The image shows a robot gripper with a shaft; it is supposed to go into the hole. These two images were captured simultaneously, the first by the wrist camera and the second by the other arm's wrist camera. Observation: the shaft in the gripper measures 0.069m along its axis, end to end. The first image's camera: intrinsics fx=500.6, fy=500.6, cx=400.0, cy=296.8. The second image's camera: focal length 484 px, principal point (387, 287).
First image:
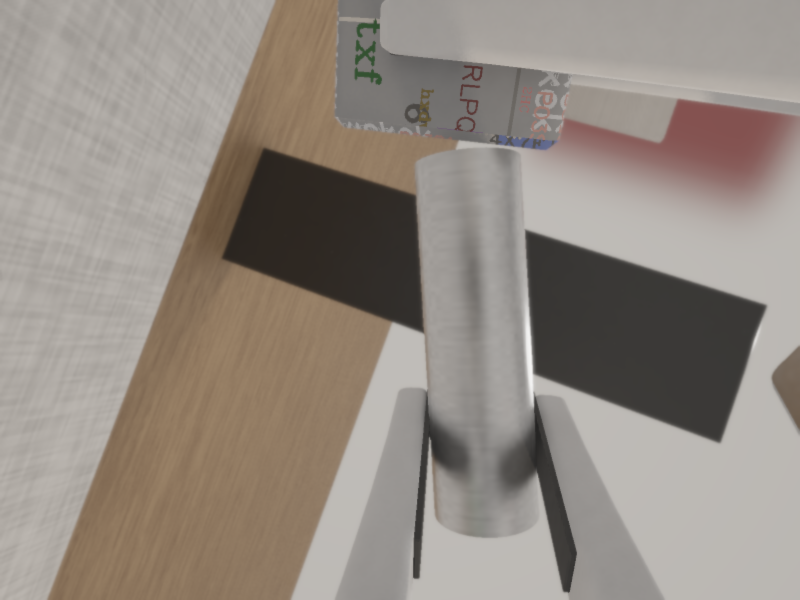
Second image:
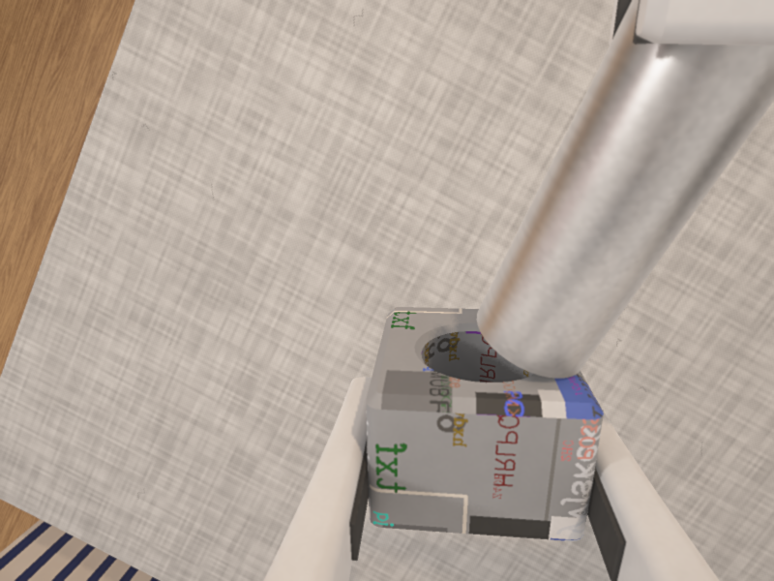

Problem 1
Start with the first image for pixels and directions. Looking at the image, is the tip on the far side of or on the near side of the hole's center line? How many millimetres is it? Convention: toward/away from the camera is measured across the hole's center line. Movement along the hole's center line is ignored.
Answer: 8.9 mm to the near side

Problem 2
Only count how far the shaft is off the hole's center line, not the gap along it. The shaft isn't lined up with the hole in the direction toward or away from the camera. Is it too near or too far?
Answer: Too near

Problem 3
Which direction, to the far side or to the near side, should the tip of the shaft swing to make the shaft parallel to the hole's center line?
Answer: near side

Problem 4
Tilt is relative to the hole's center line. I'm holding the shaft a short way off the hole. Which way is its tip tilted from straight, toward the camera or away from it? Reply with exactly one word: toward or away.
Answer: away

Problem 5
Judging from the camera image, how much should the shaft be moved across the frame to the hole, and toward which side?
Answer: 1.1 mm toward the left

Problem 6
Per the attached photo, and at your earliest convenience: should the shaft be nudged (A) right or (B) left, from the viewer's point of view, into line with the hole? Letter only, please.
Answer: B

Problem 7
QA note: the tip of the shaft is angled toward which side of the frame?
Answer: Left

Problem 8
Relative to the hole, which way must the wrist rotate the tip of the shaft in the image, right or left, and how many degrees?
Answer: Right, 11 degrees
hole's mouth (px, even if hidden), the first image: (464, 134)
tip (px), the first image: (466, 161)
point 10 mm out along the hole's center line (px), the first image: (458, 182)
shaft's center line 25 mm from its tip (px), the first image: (474, 290)
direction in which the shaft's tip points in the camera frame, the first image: [-0.06, -1.00, -0.03]
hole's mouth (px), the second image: (479, 349)
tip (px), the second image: (530, 335)
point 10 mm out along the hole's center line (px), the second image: (482, 300)
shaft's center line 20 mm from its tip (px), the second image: (585, 242)
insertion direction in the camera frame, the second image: [0.01, 0.94, 0.33]
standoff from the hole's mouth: 4.4 mm
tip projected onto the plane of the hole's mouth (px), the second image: (527, 357)
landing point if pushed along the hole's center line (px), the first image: (470, 138)

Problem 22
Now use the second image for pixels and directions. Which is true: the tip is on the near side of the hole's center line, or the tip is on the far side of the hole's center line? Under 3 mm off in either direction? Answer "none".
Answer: none
